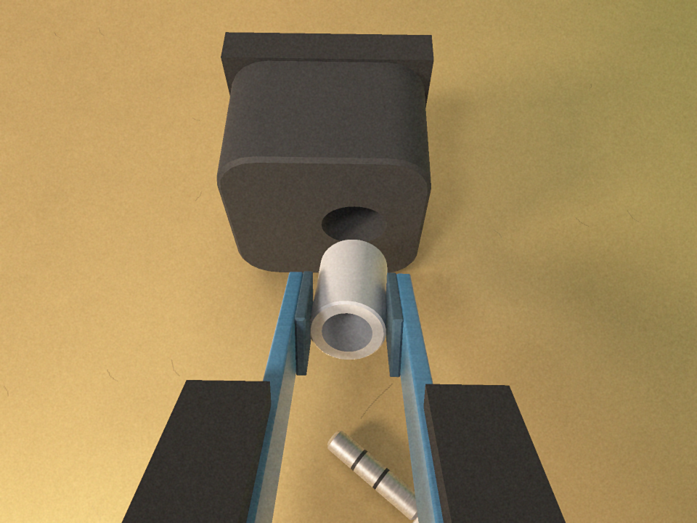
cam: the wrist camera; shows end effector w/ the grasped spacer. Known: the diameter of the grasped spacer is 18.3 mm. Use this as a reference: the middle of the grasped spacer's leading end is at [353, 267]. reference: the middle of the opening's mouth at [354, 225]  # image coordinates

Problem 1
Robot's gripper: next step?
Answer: Tilt the grasped spacer's back end 3° to the right and 26° away from the viewer, pivoting on its leading end. Then slide it straight in.
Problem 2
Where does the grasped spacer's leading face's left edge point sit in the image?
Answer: [320, 266]
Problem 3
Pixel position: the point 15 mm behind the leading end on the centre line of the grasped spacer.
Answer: [350, 301]
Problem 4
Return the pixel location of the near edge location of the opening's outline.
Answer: [354, 206]
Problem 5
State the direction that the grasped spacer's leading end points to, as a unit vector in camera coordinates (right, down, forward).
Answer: [0.07, -0.56, 0.82]
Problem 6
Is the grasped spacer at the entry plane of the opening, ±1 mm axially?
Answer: no
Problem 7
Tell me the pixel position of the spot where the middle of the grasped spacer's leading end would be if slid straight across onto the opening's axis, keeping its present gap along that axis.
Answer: [353, 267]
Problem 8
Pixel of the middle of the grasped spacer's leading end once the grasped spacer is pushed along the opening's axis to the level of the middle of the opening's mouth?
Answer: [354, 225]
